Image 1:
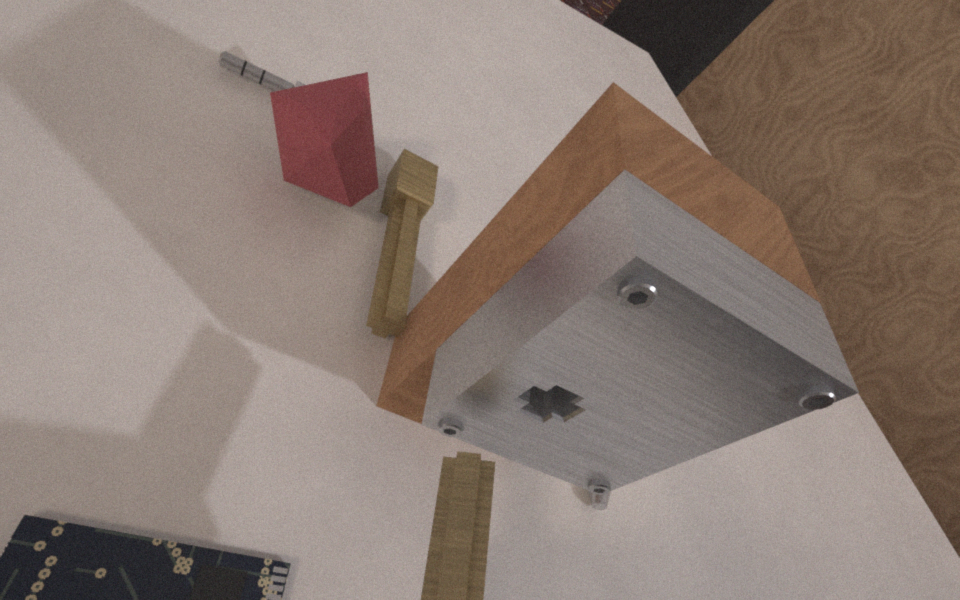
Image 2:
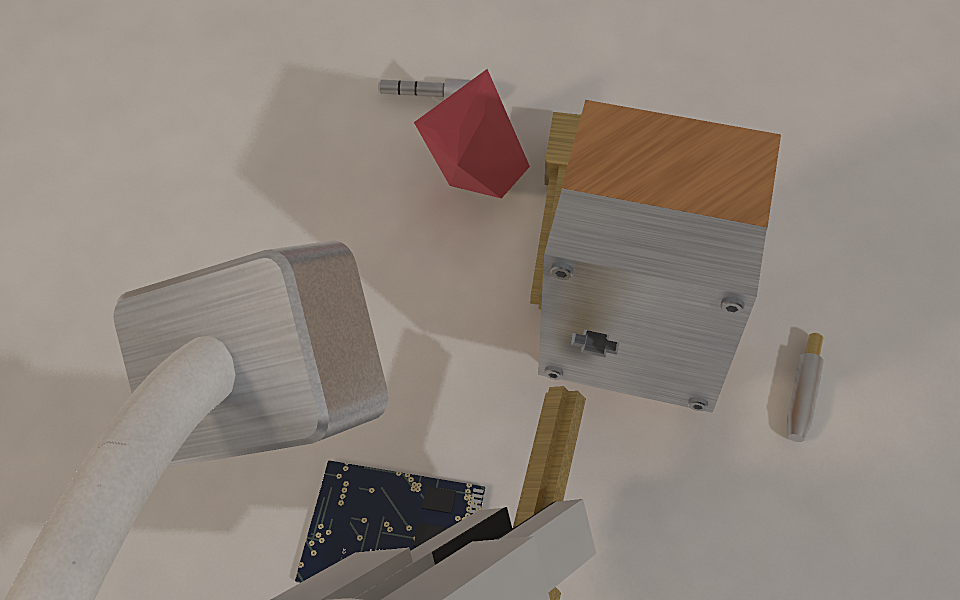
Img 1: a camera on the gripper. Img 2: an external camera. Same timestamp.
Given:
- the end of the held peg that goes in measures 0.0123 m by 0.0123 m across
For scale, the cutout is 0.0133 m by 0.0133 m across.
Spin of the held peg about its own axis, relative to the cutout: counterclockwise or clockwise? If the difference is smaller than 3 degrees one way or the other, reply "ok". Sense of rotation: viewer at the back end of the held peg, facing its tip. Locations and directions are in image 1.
Counterclockwise
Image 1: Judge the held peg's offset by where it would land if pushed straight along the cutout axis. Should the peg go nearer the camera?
Yes
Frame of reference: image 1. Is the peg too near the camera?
No
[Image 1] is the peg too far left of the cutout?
yes
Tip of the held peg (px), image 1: (469, 464)
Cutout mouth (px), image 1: (549, 404)
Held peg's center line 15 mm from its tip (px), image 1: (461, 528)
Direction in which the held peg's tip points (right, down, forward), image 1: [0.10, -0.74, 0.66]
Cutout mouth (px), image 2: (594, 343)
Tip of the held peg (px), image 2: (565, 395)
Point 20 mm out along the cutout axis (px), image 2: (582, 399)
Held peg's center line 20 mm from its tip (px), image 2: (552, 450)
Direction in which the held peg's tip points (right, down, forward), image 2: [0.24, -0.83, 0.50]
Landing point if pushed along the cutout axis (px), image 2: (571, 372)
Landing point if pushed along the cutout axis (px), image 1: (473, 430)
